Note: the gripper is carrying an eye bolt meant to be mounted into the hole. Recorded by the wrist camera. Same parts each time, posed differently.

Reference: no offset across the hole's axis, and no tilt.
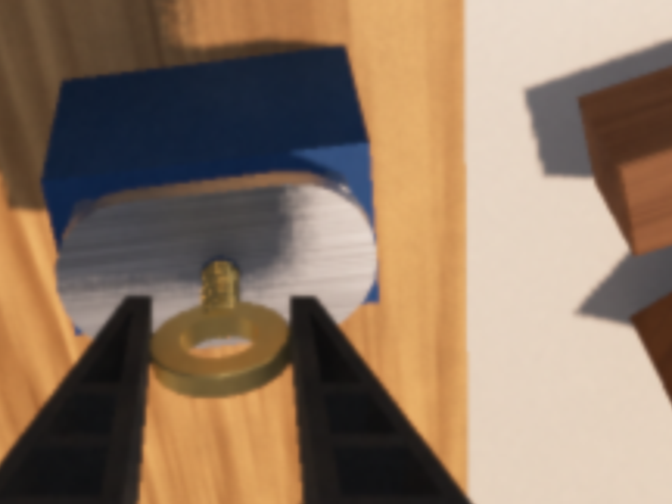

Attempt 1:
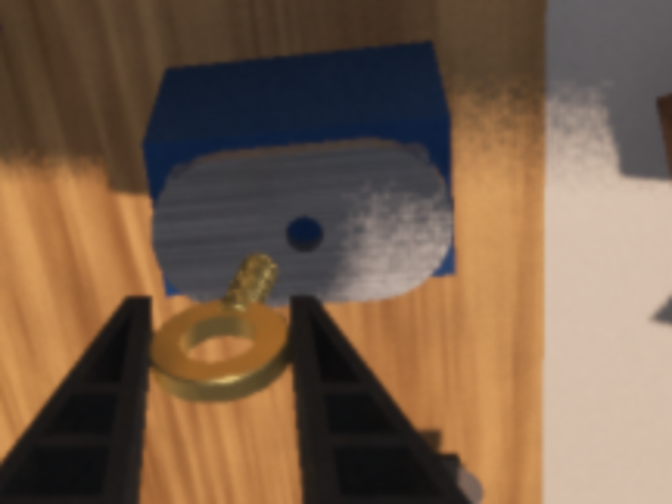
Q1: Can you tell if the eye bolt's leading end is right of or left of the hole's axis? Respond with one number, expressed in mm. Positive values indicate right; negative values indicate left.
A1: -6.5
